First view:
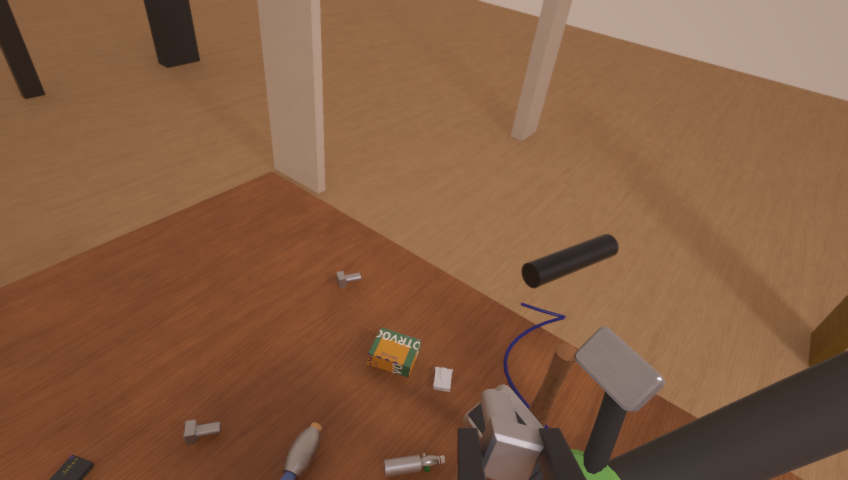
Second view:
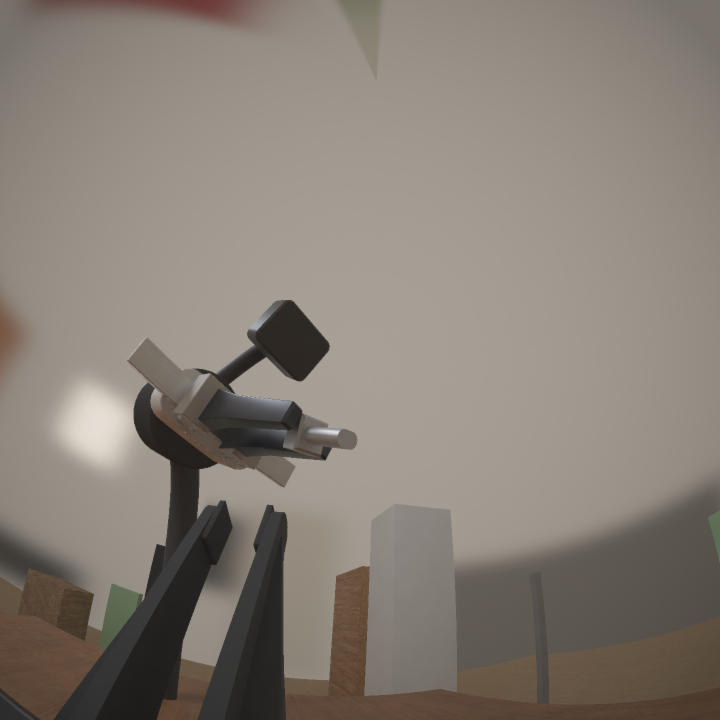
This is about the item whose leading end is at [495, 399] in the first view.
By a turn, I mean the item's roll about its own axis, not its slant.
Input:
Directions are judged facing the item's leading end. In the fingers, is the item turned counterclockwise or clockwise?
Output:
counterclockwise
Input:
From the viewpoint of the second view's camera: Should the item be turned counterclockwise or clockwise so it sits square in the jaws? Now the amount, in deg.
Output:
18° clockwise
